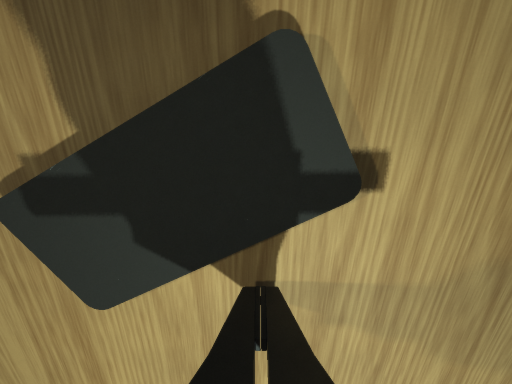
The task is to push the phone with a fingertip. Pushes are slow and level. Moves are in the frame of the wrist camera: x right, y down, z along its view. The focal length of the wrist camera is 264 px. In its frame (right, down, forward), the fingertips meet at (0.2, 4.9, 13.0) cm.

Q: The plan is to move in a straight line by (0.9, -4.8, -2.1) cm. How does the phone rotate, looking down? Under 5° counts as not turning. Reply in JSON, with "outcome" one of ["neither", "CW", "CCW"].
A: {"outcome": "CCW"}

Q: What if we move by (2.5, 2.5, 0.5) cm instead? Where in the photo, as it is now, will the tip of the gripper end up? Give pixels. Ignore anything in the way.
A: (309, 336)
